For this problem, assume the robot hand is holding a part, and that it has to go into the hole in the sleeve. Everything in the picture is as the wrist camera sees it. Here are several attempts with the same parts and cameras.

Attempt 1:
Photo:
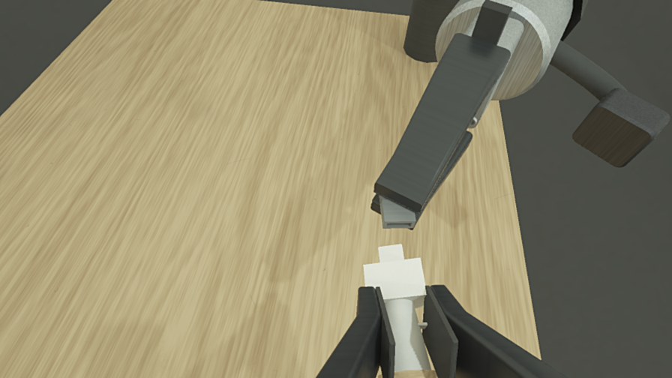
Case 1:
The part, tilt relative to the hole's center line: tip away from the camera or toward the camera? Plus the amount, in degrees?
Away, 1 degree
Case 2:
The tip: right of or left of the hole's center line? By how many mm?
Left, 5 mm
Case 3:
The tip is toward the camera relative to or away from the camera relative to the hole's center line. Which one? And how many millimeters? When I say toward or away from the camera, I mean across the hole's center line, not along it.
Away, 3 mm
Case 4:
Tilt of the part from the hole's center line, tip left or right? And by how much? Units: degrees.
Left, 1 degree
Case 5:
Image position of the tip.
[390, 246]
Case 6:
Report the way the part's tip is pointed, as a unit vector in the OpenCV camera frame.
[-0.04, -0.82, 0.57]

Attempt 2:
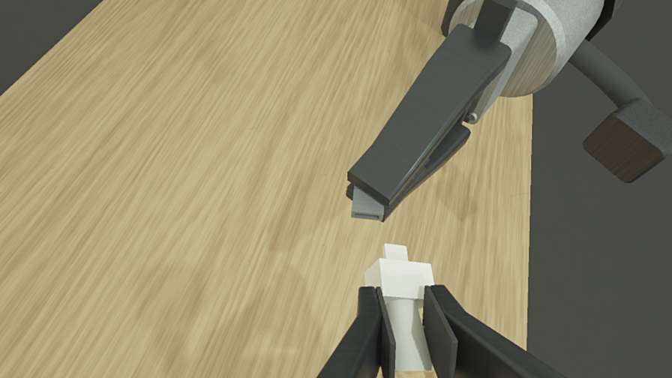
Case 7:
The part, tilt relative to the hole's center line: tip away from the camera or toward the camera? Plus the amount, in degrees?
Away, 3 degrees
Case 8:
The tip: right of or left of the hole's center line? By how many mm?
Right, 12 mm
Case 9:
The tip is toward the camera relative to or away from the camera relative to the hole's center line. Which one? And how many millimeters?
Away, 6 mm
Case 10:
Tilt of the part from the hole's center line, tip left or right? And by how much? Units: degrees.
Left, 8 degrees
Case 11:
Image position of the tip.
[394, 246]
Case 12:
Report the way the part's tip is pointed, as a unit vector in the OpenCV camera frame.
[-0.03, -0.84, 0.55]

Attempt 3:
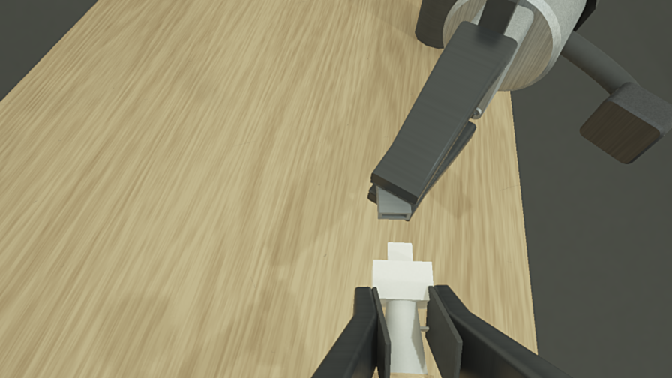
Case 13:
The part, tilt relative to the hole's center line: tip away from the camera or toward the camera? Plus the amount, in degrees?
Toward, 2 degrees
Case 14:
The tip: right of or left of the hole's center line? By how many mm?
Right, 1 mm
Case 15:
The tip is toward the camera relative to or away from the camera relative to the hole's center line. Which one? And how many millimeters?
Away, 4 mm
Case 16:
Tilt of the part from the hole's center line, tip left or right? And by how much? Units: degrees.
Right, 3 degrees
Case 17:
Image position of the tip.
[399, 243]
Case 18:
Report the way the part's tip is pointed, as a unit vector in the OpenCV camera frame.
[0.05, -0.88, 0.48]

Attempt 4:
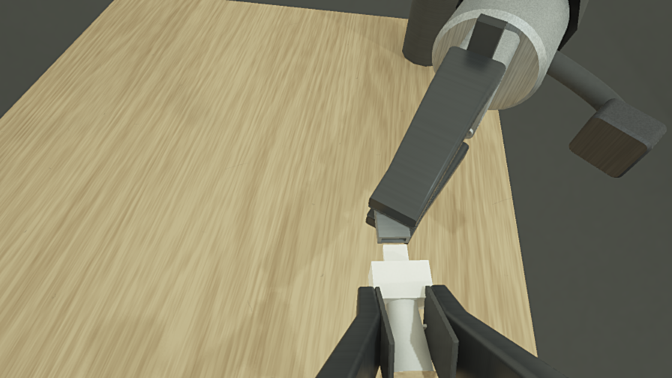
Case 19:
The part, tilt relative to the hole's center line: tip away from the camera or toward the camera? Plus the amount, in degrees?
0 degrees
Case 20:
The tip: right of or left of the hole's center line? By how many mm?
0 mm
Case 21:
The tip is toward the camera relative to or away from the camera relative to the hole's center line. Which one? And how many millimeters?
0 mm
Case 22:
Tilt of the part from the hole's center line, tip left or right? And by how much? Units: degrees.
0 degrees
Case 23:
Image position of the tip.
[394, 246]
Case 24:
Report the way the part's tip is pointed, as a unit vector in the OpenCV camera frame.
[-0.03, -0.84, 0.55]

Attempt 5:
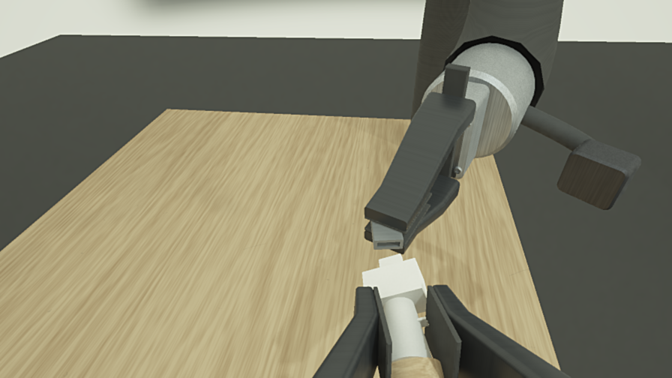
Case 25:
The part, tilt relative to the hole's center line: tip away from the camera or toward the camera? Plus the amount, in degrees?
Away, 2 degrees
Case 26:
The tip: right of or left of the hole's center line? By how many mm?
0 mm
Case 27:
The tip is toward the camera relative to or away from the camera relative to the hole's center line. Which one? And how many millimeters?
Toward, 3 mm
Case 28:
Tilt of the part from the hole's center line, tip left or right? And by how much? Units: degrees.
Left, 1 degree
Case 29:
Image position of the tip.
[390, 258]
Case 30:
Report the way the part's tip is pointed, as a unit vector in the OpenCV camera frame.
[-0.02, -0.62, 0.78]

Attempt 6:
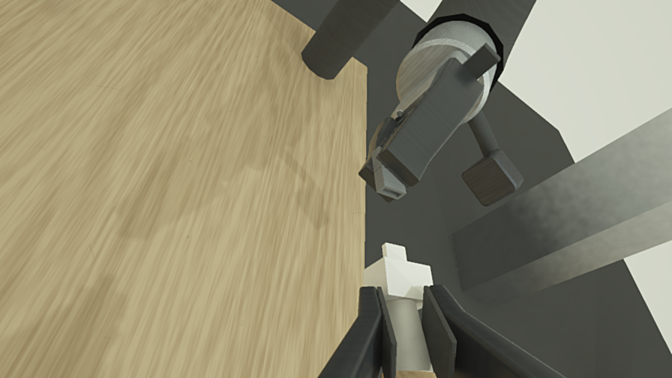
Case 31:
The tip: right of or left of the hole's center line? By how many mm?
Left, 3 mm
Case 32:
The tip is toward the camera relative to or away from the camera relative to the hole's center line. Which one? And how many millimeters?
Toward, 4 mm
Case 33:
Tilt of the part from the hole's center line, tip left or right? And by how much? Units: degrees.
Right, 2 degrees
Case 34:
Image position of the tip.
[393, 246]
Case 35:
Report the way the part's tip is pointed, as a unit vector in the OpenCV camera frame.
[-0.03, -0.84, 0.55]

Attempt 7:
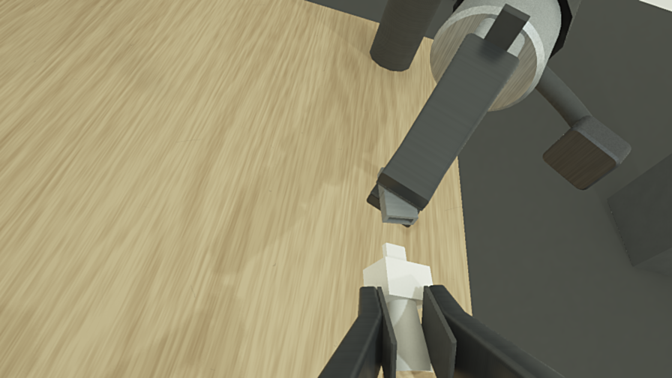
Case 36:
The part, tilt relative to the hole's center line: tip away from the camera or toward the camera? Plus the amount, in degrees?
0 degrees
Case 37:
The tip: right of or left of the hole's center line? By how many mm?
Left, 4 mm
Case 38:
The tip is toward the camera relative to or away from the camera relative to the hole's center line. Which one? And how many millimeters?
Away, 11 mm
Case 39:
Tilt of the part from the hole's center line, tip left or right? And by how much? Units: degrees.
0 degrees
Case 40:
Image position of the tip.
[393, 246]
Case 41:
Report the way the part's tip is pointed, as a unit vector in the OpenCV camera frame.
[-0.03, -0.84, 0.55]

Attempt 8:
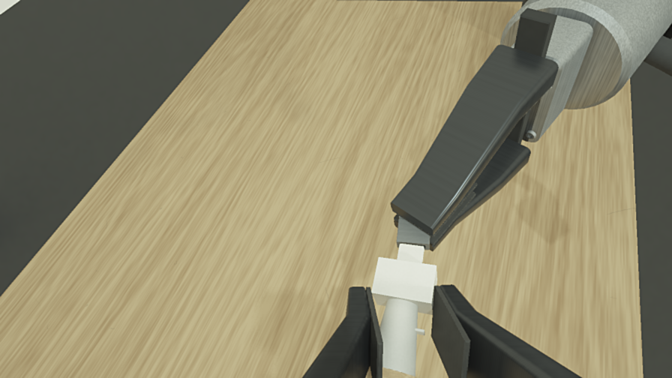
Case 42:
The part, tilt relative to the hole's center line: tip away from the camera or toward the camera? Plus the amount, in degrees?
0 degrees
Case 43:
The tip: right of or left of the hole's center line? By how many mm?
0 mm
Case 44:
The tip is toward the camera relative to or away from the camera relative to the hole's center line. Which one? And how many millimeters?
Toward, 3 mm
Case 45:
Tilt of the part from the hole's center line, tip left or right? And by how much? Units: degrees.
Right, 4 degrees
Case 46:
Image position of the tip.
[412, 246]
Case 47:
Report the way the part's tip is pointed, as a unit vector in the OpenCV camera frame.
[0.25, -0.84, 0.49]
